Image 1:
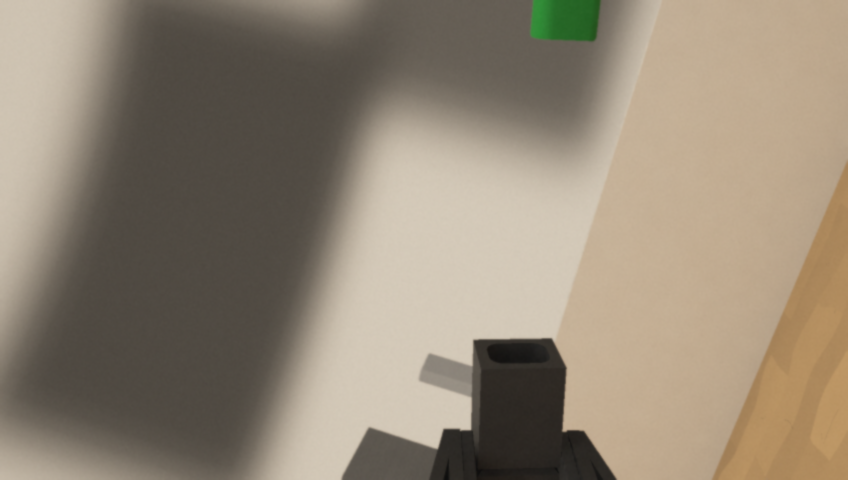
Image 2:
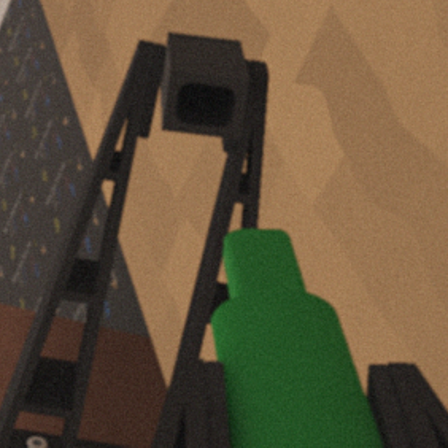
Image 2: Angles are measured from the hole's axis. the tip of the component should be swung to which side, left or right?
right
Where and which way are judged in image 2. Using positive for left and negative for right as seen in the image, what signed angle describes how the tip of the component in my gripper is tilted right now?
2°
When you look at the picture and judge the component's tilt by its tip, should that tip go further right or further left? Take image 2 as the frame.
The tip should go further right.
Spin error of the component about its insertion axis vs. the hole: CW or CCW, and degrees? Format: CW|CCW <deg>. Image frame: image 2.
CCW 7
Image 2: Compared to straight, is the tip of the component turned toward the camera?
Yes
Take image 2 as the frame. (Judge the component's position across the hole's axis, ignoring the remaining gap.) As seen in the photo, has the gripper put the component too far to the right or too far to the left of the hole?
It has put it too far to the right.
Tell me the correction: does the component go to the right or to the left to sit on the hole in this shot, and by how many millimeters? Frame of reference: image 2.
To the left, 4.5 millimeters
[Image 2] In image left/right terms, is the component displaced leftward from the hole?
No
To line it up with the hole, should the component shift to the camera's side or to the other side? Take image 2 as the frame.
the camera's side
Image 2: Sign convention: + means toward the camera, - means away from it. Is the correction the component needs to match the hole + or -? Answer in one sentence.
The correction is +.
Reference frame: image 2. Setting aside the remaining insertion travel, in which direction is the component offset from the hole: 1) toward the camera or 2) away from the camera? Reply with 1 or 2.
2
